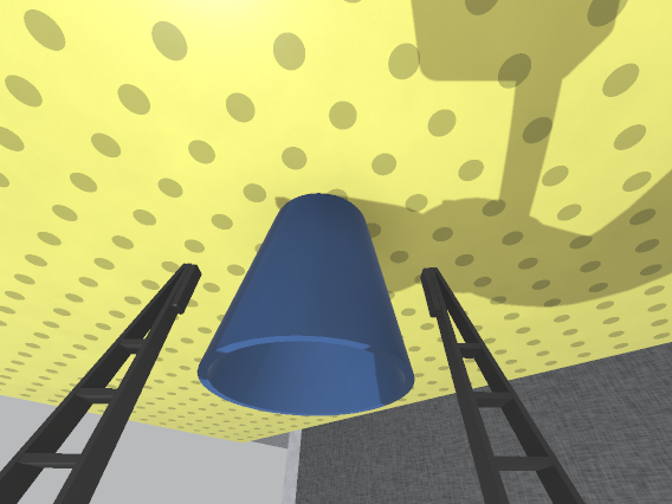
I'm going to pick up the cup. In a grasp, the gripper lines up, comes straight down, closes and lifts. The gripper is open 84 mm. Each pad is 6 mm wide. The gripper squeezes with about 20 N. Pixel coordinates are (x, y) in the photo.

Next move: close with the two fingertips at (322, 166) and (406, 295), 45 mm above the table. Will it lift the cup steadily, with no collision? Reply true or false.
false
